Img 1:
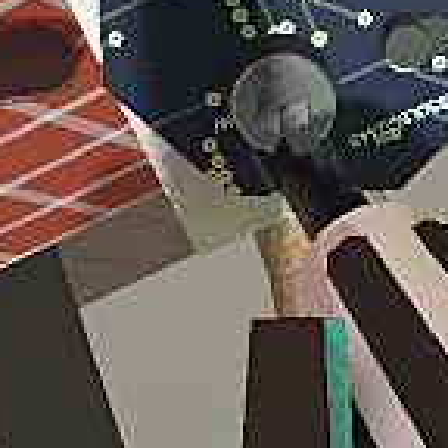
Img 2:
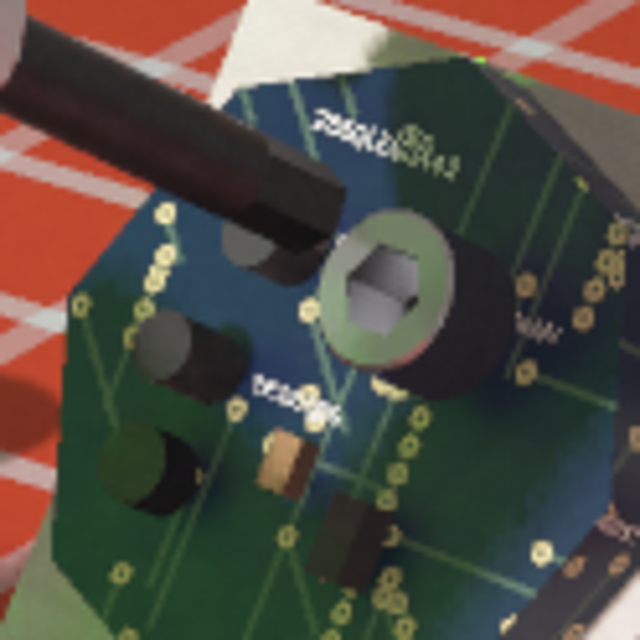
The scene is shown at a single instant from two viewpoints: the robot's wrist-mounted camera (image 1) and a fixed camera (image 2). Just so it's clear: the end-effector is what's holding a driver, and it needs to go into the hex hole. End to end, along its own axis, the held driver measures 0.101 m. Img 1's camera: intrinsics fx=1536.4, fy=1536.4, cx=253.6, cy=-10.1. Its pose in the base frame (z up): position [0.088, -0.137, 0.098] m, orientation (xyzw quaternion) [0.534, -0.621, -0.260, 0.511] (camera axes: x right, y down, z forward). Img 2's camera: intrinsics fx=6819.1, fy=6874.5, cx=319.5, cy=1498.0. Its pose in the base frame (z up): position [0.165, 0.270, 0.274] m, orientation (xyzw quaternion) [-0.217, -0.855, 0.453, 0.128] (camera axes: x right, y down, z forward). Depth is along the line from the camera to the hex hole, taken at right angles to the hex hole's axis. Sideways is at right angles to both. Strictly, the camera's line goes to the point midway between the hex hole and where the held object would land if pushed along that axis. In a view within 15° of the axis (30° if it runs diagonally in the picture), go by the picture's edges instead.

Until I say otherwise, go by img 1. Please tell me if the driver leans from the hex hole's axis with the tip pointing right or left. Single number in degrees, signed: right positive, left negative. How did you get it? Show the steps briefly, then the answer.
Tip at (298, 159)
50 mm back along its center line: (402, 318)
If it were straight, that would be at (317, 355)
The difference has a component of 88.2 px right
At about 11.22 px/mm, that's 88.2 / 11.22 = 7.9 mm
Its rear end leans asin(7.9 / 50) = 9° that way, so its tip points left
Answer: -9
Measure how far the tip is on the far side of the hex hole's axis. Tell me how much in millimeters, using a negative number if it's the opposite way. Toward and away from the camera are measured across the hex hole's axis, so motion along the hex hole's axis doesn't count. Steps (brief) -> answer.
Img 1: tip at (298, 159), hex hole at (283, 105)
Img 2: tip at (316, 211), hex hole at (382, 289)
Let g be the gap along the axis, d the offset away from img 1's camera, and s the offset to the right in img 1
s ≈ 1.2 mm
In img 1 it looks 6.6 mm out along the axis: 0.31 g + 0.95 d - 0.01 s = 6.6
In img 2 it looks 7.4 mm out along the axis: 0.59 g - 0.22 d + 0.78 s = 7.4
Solving: g = 12.1 mm, d = 3.0 mm
Answer: 3.0
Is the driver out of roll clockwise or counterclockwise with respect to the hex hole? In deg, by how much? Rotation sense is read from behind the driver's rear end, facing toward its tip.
clockwise, 23°
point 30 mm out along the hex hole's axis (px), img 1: (290, 191)
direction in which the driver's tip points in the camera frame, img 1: [-0.16, -0.18, 0.97]
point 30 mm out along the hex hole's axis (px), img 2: (178, 189)
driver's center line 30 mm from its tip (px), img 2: (62, 87)
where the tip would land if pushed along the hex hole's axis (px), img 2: (396, 251)
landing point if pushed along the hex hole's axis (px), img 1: (295, 126)
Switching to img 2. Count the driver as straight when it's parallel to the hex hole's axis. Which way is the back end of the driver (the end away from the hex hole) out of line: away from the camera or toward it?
Away from the camera
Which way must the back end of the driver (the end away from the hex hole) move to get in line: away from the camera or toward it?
Toward it
